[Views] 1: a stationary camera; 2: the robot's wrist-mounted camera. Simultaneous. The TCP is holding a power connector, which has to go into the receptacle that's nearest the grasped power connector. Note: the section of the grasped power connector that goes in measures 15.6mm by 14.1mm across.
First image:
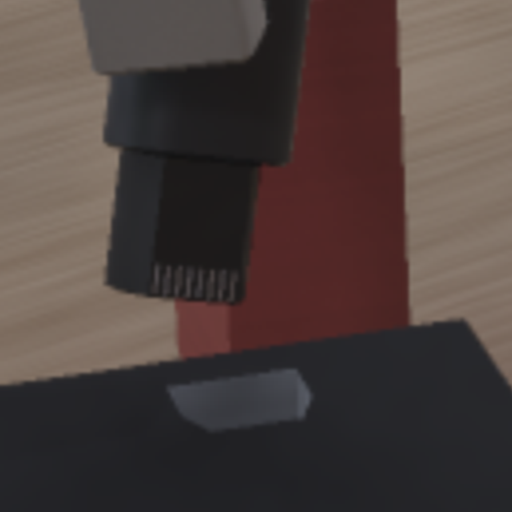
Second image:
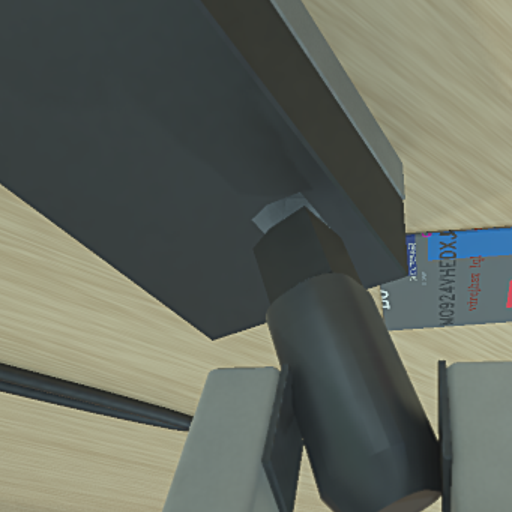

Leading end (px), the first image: (179, 296)
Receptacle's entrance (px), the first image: (244, 401)
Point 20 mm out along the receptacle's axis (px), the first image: (236, 248)
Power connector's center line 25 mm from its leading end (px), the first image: (204, 91)
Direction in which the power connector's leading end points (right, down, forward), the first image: [-0.11, 0.99, -0.05]
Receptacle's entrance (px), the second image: (291, 224)
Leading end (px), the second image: (295, 239)
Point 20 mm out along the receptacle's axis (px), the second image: (282, 294)
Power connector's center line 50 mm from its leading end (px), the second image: (387, 479)
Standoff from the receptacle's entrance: 12.2 mm
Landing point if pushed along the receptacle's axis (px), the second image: (300, 199)
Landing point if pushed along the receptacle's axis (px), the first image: (184, 388)
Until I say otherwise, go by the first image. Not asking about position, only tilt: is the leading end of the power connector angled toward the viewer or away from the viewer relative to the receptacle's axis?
Toward
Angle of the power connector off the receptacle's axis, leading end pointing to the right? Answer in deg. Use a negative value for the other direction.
-10
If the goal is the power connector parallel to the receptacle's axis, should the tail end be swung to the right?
No
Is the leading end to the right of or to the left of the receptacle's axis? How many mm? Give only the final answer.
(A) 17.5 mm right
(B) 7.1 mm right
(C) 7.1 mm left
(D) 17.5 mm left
C
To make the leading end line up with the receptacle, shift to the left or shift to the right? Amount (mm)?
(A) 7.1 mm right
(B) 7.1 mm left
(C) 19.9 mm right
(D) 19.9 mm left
A
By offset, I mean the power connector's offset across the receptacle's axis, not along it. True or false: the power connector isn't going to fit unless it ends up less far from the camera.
True
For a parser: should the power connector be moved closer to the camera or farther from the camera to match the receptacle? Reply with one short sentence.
It should be moved closer to the camera.
